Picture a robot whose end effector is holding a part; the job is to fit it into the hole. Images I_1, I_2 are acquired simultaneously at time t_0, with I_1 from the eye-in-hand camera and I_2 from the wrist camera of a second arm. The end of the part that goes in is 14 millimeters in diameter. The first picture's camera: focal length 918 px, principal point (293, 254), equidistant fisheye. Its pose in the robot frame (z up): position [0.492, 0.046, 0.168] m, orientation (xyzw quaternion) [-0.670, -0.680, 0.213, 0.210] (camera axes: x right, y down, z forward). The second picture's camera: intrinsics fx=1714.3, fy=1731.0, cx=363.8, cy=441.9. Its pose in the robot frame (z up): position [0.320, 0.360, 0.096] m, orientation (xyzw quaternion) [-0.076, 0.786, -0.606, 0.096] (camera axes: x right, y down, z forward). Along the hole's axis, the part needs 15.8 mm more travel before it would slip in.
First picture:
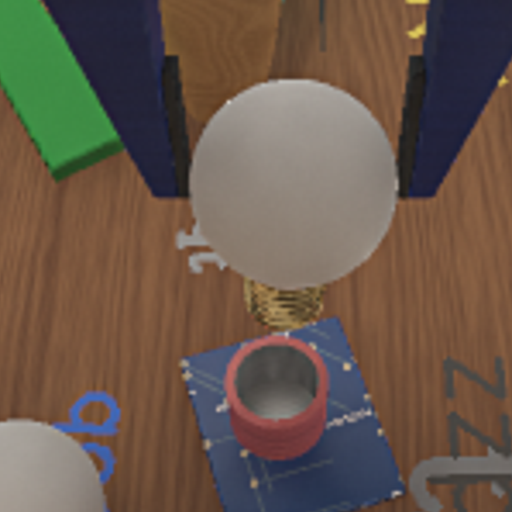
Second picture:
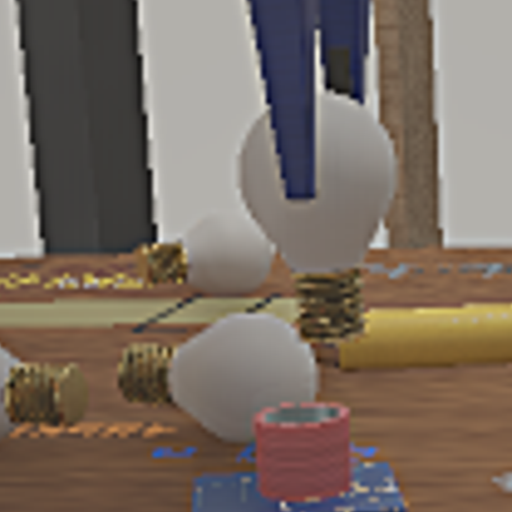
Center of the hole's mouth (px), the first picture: (276, 380)
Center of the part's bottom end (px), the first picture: (283, 298)
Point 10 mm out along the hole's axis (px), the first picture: (275, 354)
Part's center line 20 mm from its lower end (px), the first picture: (289, 230)
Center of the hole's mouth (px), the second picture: (301, 414)
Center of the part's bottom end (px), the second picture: (332, 336)
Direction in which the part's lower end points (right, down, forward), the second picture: [0.08, 0.95, 0.30]
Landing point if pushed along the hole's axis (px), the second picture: (337, 416)
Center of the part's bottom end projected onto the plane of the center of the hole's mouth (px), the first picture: (284, 343)
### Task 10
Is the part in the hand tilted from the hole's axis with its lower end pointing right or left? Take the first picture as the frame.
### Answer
Left
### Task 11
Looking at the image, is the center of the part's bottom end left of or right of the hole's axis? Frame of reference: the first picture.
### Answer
Right
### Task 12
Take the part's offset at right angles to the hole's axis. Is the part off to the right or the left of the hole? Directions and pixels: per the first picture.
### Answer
It's off to the right.
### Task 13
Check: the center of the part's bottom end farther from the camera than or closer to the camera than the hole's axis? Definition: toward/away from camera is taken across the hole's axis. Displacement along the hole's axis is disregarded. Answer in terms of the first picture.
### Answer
Farther
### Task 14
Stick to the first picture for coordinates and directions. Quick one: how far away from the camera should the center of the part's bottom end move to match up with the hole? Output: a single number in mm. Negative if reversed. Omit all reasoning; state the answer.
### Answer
-7.8
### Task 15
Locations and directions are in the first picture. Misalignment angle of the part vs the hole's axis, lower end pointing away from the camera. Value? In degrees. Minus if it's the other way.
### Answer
1
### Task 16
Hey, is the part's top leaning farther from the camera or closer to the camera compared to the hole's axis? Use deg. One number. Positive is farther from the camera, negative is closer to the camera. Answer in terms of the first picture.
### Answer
-1
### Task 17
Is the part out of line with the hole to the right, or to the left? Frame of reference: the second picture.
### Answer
right
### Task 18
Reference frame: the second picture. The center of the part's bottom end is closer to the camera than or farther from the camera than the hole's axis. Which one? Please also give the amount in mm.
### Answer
3.4 mm closer
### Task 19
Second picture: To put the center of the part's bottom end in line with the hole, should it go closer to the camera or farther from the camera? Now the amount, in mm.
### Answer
3.4 mm farther
